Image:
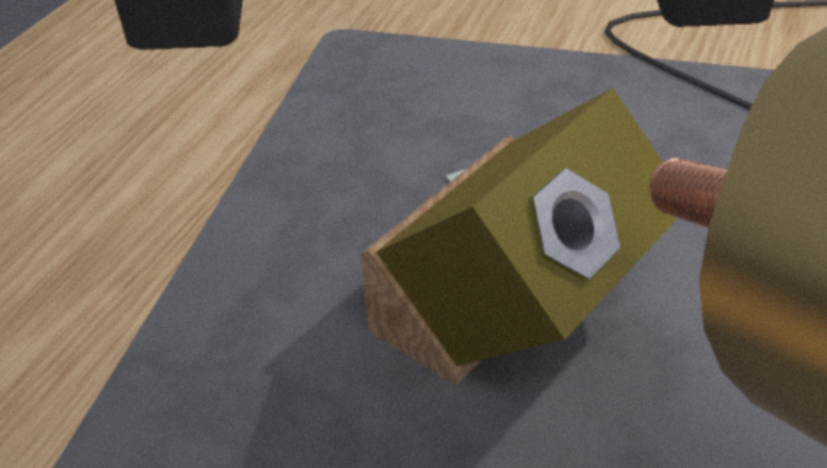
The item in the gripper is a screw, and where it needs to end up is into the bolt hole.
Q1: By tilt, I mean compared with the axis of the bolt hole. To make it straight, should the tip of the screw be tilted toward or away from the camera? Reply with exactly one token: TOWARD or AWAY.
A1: TOWARD
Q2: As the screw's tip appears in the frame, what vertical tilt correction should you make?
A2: Tip tilted down
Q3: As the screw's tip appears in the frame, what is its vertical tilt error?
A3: Tip tilted up
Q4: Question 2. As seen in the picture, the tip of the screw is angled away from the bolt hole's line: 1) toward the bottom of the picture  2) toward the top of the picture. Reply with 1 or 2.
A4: 2
